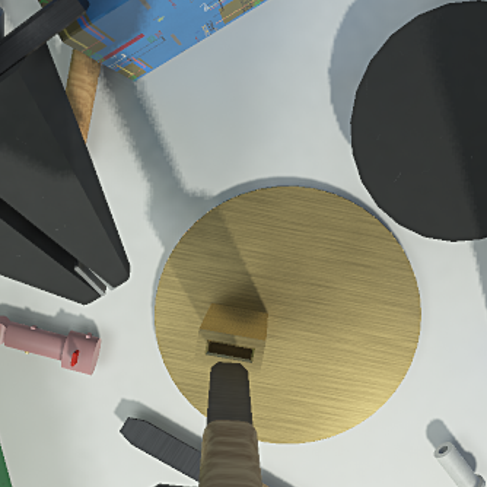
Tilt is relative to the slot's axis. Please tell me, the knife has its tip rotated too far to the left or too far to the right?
Too far to the left.
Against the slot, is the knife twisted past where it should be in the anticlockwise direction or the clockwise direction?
anticlockwise
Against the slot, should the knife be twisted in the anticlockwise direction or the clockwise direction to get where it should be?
clockwise
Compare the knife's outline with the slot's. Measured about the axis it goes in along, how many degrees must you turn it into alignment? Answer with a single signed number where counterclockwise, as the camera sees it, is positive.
-4 degrees
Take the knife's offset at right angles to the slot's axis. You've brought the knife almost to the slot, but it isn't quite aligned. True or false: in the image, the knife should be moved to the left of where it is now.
True
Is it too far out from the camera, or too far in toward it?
Too far out from the camera, 3.8 mm.
